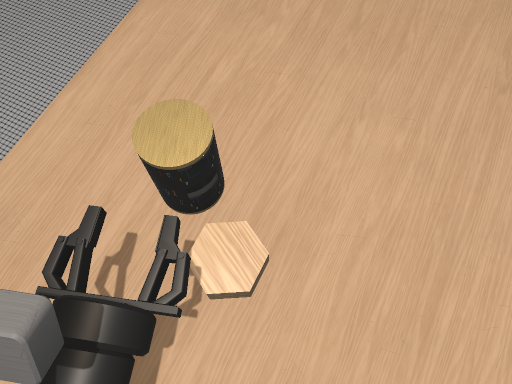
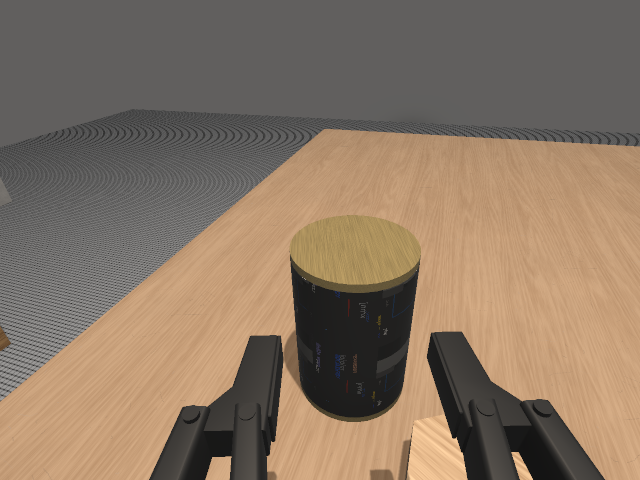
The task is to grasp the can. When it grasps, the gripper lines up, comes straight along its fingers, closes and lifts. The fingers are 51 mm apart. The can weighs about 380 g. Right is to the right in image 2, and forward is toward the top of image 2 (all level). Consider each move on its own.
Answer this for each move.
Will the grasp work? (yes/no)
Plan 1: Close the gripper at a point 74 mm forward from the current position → no
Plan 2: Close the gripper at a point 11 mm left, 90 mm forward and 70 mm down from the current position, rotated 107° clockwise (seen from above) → no
